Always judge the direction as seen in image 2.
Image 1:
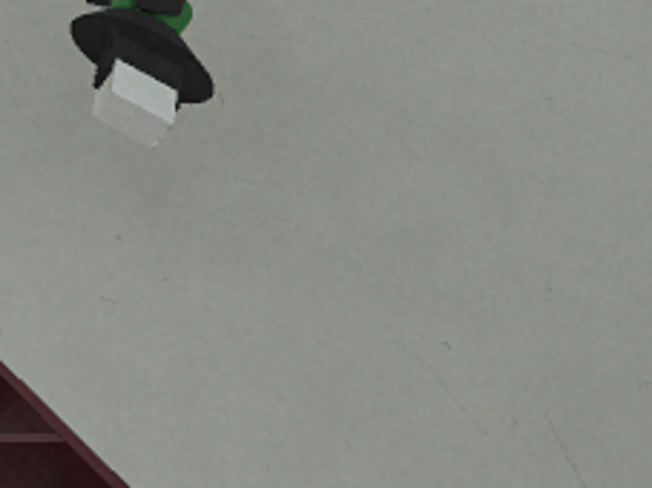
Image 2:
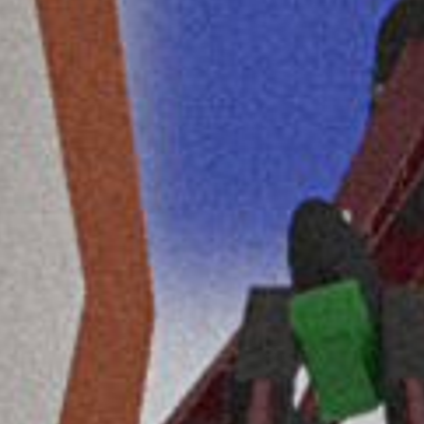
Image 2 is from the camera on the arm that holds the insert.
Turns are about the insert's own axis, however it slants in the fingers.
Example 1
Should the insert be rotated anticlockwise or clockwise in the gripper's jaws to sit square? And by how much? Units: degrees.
clockwise, 17°

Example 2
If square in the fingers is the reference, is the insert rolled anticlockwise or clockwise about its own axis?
anticlockwise

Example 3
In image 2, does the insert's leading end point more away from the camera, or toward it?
away
